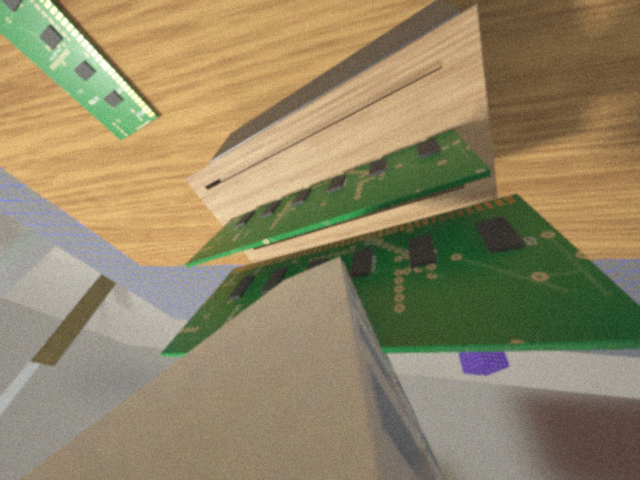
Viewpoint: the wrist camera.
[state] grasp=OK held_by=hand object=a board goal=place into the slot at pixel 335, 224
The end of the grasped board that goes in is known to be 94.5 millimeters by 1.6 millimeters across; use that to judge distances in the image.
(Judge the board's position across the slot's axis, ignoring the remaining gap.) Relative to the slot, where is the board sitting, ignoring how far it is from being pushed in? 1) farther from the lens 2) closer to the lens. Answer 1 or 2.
2

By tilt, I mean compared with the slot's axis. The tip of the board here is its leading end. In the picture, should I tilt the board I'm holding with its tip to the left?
Yes

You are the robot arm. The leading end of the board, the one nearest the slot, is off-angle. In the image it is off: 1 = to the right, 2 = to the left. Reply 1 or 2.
1

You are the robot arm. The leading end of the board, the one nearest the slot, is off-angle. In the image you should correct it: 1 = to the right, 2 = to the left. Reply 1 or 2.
2

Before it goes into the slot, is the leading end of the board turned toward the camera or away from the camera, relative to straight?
away

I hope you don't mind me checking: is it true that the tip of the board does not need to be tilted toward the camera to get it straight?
No

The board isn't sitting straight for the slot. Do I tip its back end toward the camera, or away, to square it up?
Away

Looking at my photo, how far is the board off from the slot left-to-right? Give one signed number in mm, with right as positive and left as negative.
+2.3 mm

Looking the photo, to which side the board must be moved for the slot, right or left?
Left
